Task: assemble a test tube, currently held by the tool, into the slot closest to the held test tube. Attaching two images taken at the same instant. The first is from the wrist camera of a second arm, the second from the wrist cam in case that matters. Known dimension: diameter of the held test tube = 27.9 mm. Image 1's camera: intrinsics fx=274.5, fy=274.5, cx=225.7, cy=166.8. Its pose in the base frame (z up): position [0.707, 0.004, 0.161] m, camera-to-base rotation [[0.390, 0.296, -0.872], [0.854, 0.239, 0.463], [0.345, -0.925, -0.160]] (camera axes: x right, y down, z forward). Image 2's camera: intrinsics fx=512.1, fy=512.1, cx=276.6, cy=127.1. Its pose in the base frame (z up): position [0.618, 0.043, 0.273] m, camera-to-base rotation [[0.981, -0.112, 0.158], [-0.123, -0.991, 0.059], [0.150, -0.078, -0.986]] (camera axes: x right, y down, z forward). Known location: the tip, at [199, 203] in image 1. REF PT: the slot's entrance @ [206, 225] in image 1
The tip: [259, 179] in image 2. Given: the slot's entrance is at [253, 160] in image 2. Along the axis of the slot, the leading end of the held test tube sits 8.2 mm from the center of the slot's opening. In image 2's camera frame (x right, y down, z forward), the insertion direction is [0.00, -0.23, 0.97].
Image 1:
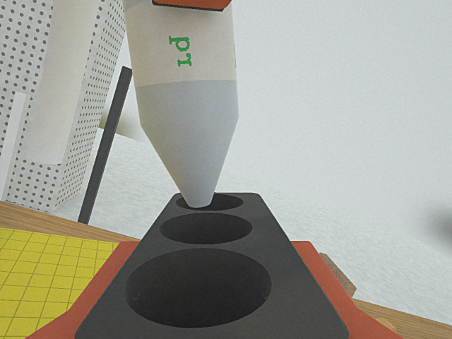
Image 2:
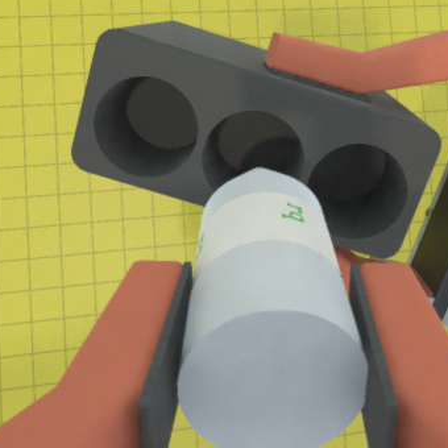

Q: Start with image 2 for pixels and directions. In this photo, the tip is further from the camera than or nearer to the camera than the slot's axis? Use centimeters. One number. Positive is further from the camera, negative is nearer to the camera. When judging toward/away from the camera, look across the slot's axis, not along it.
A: 0.25

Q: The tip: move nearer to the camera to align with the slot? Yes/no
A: Yes

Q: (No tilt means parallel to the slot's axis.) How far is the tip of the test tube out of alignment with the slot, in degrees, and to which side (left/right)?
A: 5 degrees, left

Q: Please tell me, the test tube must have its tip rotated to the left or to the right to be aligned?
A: To the right.

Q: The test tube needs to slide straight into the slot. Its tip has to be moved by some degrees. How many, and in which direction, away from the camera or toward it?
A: 6 degrees, away from the camera.
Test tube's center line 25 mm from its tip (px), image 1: [190, 120]
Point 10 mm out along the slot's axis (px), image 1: [206, 195]
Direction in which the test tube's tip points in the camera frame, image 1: [0.08, 0.97, 0.22]
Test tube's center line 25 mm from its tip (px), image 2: [262, 227]
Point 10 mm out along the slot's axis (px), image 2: [251, 171]
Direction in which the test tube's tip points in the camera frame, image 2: [-0.06, -0.34, 0.94]
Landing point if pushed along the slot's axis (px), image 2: [260, 170]
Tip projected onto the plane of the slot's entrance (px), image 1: [199, 228]
